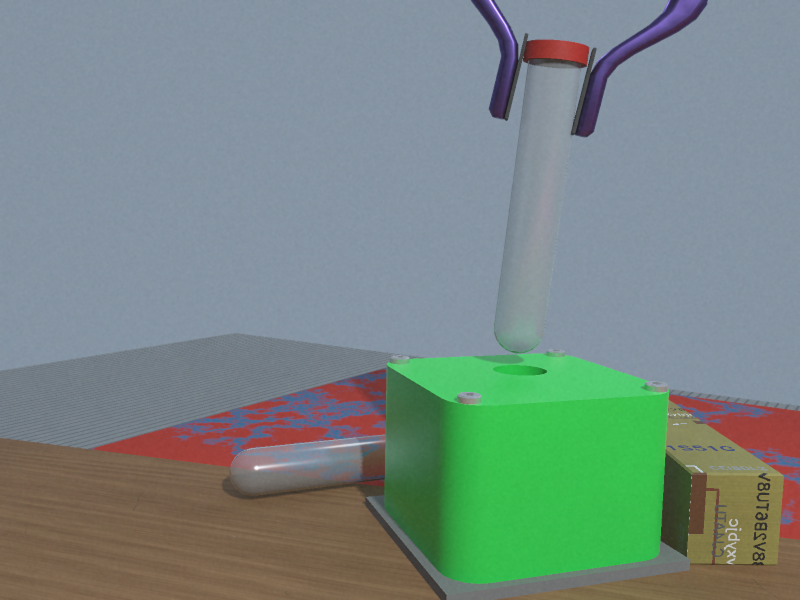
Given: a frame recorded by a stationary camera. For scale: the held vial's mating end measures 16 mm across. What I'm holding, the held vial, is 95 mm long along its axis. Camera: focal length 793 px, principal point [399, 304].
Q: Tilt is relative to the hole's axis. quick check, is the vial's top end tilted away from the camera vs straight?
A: no

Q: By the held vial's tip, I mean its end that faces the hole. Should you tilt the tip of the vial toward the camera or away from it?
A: toward

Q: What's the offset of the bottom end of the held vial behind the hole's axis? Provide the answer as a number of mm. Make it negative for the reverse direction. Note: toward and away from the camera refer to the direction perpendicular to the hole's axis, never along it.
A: +7.5

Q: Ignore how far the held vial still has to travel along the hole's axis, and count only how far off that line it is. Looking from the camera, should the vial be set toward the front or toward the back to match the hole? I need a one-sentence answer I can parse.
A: It should be set toward the front.

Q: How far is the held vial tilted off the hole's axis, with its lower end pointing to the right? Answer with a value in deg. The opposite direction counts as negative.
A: -6

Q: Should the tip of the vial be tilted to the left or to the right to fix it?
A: The tip should be tilted to the right.
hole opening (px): [519, 370]
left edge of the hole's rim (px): [492, 368]
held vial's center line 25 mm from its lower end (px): [526, 275]
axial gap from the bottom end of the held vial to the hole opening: 4.3 mm
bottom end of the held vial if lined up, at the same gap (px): [520, 356]
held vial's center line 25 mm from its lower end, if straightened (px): [518, 274]
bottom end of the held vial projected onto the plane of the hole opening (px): [515, 365]
